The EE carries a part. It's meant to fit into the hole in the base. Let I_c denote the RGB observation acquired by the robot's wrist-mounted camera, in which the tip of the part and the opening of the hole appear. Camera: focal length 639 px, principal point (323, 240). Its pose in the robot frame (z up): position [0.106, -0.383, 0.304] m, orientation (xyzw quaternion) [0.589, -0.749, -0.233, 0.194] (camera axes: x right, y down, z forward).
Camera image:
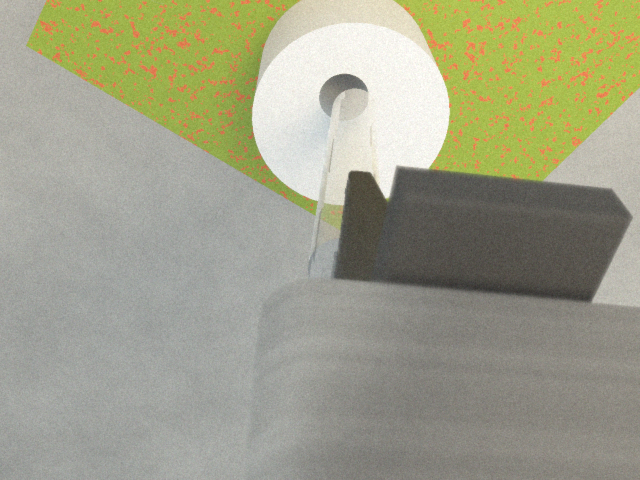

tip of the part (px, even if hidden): (354, 110)
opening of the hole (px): (343, 97)
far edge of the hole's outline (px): (346, 120)
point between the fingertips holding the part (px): (350, 223)
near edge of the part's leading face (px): (352, 90)
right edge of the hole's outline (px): (368, 94)
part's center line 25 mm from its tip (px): (353, 132)
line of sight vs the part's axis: 18.8 degrees
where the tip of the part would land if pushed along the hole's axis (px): (353, 97)
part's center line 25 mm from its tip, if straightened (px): (358, 138)

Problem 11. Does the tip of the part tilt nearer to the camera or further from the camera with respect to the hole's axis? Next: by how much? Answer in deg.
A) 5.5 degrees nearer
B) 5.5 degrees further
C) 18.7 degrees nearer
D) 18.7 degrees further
B

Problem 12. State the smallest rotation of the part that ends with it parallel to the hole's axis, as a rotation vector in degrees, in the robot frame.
[3, -6, 0]

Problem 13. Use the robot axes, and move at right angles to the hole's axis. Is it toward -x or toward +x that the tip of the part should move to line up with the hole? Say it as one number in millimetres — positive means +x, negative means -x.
0.7

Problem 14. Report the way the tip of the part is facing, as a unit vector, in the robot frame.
[-0.10, -0.06, -0.99]

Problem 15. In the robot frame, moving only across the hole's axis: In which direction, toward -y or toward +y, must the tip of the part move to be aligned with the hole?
+y

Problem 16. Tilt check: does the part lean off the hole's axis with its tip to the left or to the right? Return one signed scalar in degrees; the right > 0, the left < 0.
3.8

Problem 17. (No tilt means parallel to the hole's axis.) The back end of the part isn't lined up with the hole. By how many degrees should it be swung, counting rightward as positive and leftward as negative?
+3.8°

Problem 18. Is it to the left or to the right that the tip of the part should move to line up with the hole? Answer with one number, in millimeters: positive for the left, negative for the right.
3.8

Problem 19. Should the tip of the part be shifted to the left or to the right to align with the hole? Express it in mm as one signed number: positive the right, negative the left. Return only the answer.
-3.8
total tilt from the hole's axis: 6.7 degrees
